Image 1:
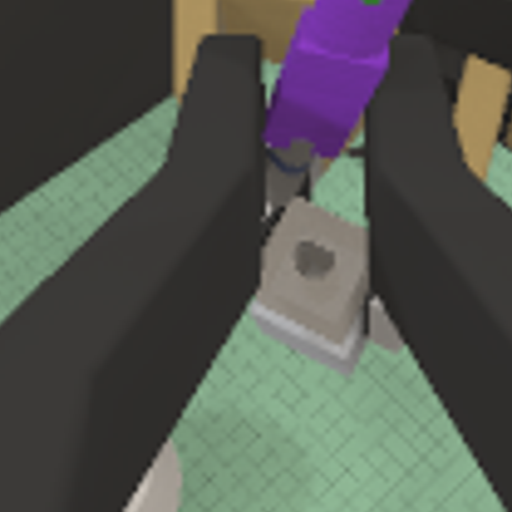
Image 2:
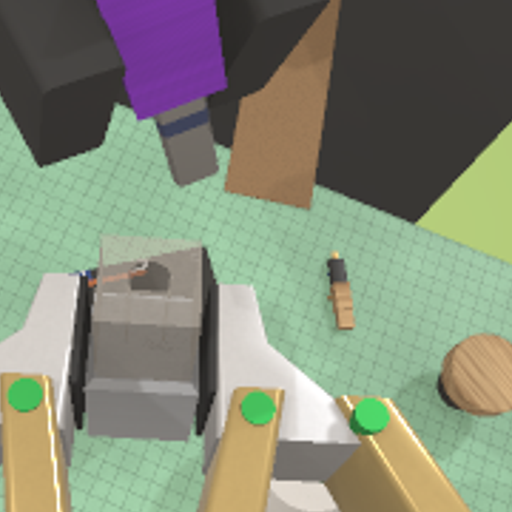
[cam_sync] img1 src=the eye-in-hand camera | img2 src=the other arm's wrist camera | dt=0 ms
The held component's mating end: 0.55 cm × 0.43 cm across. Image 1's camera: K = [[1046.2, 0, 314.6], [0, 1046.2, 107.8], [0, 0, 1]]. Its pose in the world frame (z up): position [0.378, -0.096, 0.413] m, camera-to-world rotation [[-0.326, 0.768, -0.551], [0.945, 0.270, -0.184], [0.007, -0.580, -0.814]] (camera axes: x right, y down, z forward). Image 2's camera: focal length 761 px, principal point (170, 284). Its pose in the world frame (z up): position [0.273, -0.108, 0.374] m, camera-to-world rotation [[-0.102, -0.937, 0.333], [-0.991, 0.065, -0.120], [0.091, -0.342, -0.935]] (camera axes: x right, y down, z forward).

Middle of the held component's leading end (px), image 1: (275, 187)
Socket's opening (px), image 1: (314, 257)
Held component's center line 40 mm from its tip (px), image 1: (352, 23)
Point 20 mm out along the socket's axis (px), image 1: (303, 218)
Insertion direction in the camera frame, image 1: [0.07, 0.39, 0.92]
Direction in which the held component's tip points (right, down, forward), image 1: [-0.21, 0.46, 0.86]
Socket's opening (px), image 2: (149, 279)
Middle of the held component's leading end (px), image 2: (194, 170)
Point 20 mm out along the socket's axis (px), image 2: (156, 186)
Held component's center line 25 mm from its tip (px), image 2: (158, 20)
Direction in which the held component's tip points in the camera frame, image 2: [0.15, 0.37, 0.92]
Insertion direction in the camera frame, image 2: [-0.06, 0.55, 0.83]
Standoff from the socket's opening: 24.5 mm
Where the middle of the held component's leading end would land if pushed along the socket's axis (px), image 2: (179, 286)
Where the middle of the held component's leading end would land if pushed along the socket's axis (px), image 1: (292, 240)

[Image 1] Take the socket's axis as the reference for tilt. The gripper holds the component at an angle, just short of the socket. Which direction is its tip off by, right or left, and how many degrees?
Left, 17 degrees

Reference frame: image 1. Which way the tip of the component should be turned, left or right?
It should be turned to the right.

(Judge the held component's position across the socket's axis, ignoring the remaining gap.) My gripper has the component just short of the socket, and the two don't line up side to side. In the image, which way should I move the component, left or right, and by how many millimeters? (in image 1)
Right, 2.4 mm

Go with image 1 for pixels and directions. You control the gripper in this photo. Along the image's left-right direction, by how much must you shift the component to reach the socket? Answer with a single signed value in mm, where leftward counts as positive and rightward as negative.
-2.4 mm

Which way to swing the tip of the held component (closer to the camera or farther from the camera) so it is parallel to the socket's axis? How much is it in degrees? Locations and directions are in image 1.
0 degrees

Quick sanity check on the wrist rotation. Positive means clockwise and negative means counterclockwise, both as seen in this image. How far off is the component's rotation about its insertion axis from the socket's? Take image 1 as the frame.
-21°

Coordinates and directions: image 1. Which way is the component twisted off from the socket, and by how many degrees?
Counterclockwise, 21°

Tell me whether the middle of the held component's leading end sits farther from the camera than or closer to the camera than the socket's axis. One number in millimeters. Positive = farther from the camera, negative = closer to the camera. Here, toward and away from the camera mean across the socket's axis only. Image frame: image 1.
+3.6

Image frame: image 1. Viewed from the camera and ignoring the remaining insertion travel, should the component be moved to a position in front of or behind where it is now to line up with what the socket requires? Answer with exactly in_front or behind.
in_front

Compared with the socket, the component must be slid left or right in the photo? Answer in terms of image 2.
Left

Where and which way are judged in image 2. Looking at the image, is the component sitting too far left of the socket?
No
